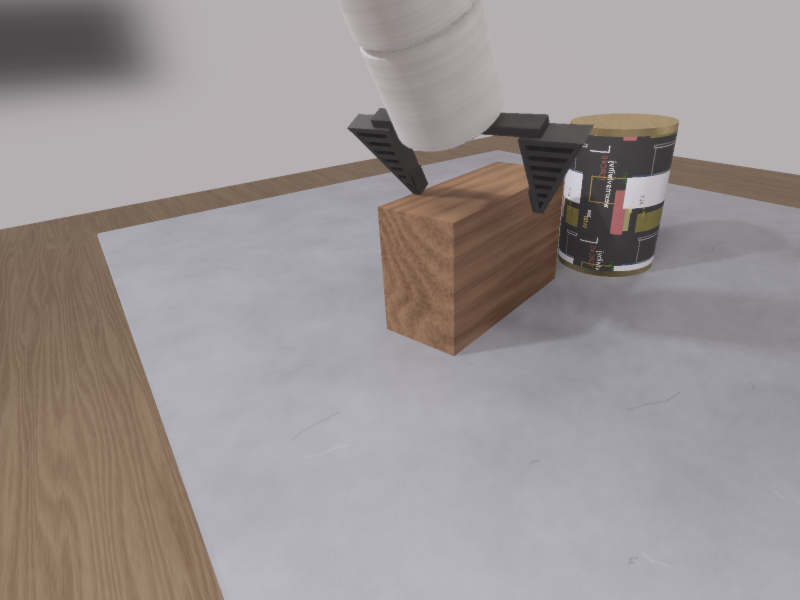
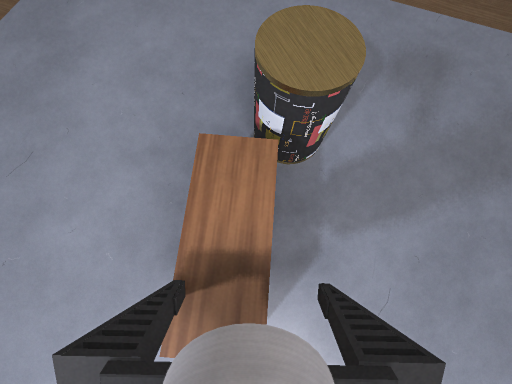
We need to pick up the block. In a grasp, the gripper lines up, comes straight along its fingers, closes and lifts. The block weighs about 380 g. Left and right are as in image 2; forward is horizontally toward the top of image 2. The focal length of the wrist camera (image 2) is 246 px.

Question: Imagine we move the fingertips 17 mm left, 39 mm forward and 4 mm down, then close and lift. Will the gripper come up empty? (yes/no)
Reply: no
